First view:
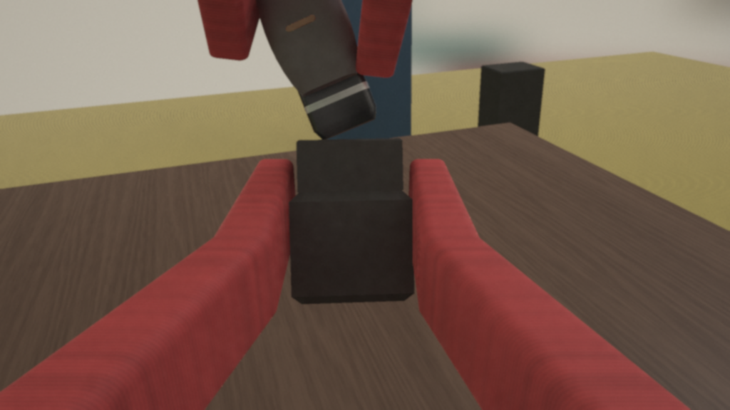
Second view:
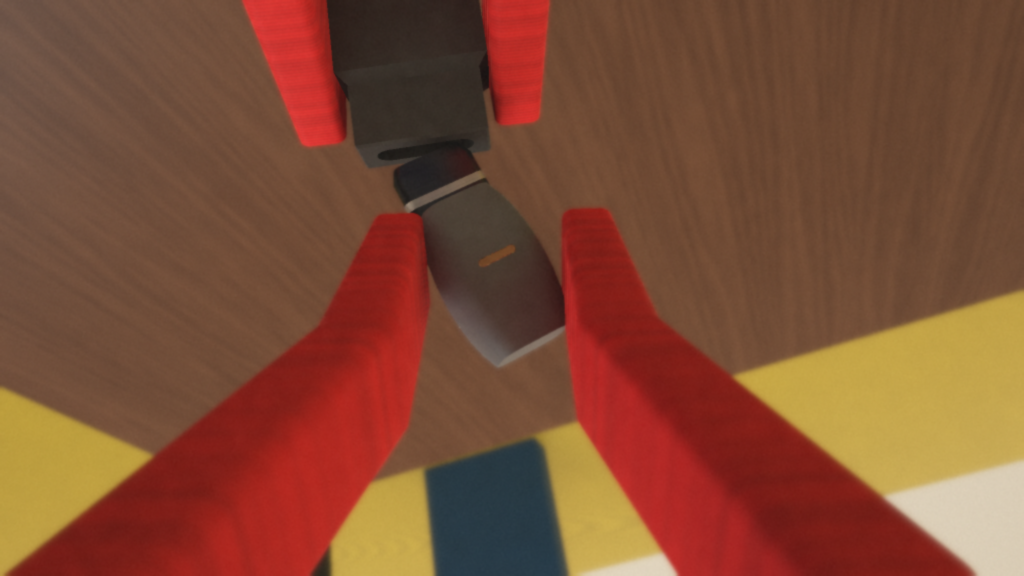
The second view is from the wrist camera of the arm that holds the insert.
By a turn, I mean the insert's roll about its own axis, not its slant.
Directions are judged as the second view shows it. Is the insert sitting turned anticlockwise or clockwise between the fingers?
clockwise
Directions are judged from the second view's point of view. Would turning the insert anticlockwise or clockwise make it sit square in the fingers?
anticlockwise
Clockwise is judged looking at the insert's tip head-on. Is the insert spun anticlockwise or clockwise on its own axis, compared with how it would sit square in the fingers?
anticlockwise
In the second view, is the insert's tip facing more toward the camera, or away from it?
away
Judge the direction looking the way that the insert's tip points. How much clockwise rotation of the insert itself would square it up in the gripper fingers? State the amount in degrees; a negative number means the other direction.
-11
